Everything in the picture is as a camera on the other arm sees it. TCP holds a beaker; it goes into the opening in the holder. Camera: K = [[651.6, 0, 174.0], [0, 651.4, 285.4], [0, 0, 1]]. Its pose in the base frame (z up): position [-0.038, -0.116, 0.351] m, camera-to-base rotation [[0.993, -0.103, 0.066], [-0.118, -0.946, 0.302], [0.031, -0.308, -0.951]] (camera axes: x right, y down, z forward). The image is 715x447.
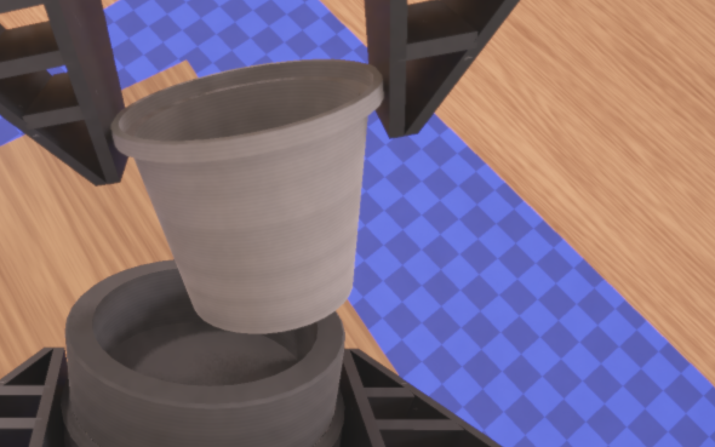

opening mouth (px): (204, 317)
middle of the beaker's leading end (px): (270, 287)
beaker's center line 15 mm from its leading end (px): (255, 187)
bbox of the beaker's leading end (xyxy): [193, 250, 352, 333]
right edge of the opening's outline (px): (317, 325)
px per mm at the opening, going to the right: 6.9
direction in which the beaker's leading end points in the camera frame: [0.20, 0.85, 0.48]
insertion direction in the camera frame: [-0.01, 0.88, 0.48]
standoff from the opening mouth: 6 mm
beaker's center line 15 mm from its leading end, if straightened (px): (279, 184)
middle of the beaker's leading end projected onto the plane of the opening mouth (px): (267, 322)
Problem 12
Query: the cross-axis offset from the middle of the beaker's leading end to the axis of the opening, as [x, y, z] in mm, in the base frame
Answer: [-8.8, 1.9, -1.0]
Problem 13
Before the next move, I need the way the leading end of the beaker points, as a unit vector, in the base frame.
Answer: [0.14, -0.69, -0.71]
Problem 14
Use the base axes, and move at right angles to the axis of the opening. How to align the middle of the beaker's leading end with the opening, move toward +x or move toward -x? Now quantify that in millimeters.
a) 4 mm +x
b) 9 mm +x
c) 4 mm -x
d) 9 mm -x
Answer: d
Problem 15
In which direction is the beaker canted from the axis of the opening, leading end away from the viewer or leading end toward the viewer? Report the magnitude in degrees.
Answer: 2° away
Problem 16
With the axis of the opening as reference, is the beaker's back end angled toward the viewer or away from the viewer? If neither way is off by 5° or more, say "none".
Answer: none
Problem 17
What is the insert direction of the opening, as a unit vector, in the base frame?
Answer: [-0.07, -0.69, -0.72]
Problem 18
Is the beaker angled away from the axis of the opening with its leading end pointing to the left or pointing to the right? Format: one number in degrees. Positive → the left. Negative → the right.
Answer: -12
